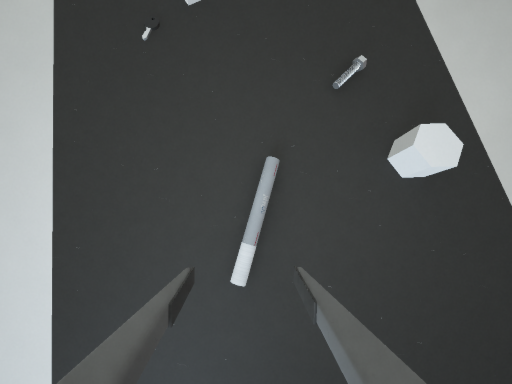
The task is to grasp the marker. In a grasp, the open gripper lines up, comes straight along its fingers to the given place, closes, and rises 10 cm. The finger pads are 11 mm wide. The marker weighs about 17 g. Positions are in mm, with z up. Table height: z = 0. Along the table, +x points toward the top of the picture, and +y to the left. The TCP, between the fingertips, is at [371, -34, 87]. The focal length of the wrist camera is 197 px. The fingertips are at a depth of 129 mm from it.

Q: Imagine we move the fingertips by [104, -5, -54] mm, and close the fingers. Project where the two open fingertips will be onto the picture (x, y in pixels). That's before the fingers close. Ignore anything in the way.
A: [219, 156] and [282, 157]

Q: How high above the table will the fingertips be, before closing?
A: 33 mm

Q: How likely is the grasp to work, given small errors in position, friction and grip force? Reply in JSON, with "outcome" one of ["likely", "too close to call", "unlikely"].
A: {"outcome": "unlikely"}

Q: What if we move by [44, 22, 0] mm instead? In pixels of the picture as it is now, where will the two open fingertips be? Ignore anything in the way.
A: [166, 207] and [260, 208]

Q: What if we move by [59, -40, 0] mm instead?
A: [255, 186] and [343, 188]

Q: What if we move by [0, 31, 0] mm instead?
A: [145, 275] and [247, 274]

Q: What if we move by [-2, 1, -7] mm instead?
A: [194, 275] and [289, 274]

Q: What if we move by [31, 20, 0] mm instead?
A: [167, 226] and [263, 226]

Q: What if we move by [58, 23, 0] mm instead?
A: [167, 187] and [259, 189]

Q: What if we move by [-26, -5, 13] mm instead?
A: [193, 329] and [308, 327]

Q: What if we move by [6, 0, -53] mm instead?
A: [209, 256] and [279, 256]
